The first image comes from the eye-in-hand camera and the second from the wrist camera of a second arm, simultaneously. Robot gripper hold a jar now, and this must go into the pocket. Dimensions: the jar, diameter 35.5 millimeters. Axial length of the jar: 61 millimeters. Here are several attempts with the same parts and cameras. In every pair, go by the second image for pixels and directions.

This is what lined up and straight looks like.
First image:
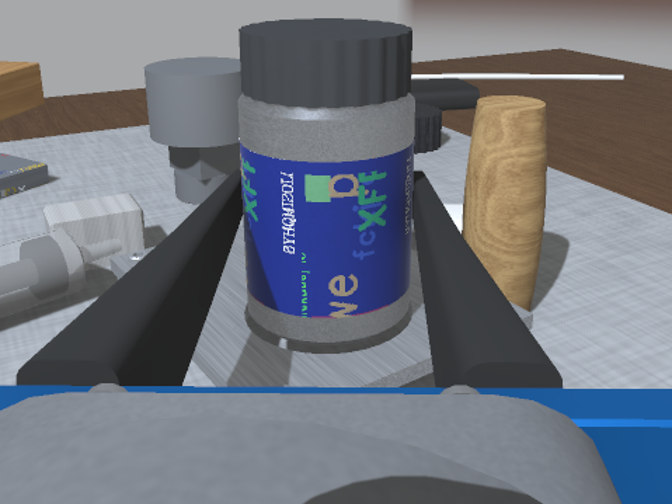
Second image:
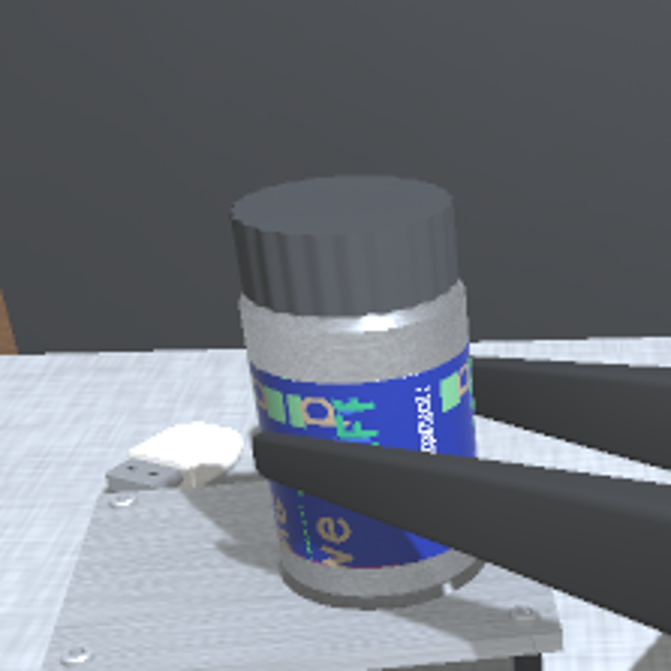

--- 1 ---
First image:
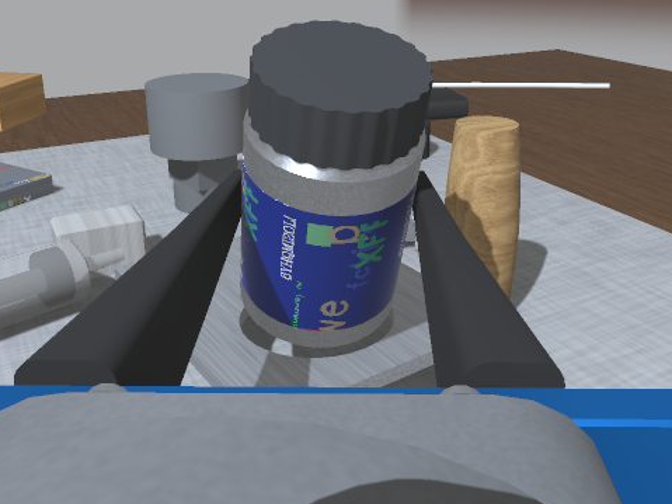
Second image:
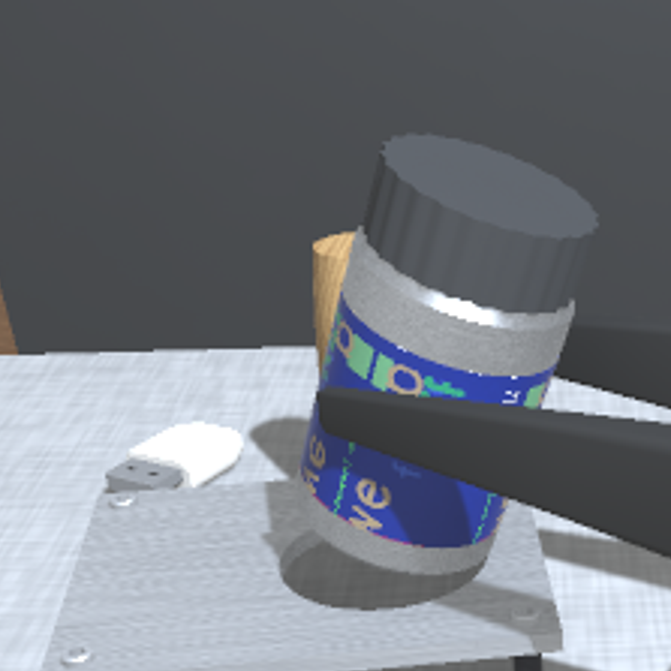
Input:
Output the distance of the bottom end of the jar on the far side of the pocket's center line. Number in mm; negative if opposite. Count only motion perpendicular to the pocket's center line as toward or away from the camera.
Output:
-1.5
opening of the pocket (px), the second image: (384, 556)
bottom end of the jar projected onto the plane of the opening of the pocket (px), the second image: (397, 559)

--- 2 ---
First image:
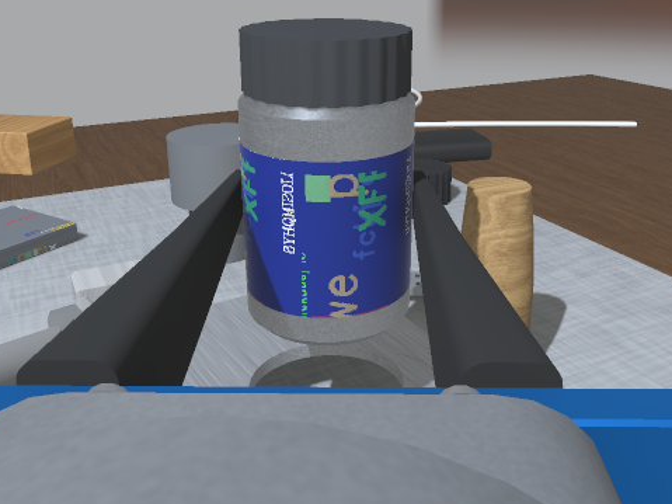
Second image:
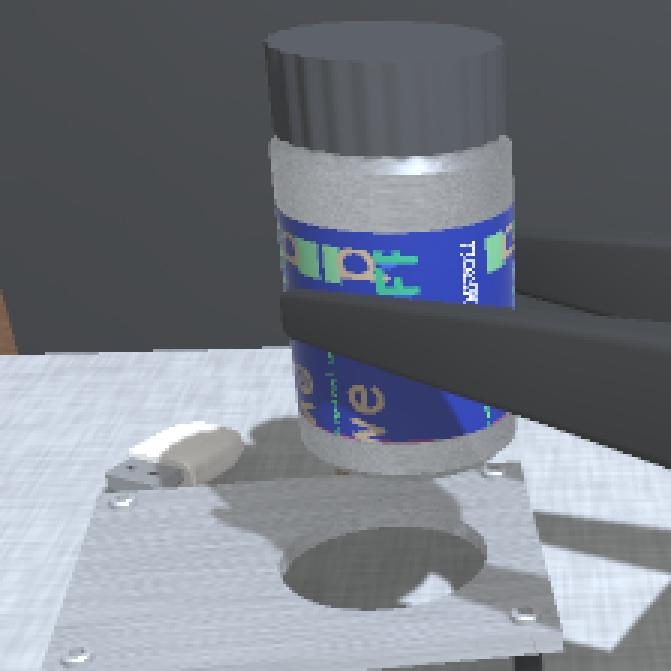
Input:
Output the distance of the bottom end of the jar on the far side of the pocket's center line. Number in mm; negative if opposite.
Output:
-3.0
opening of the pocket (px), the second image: (384, 556)
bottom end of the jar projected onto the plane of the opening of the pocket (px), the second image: (422, 561)
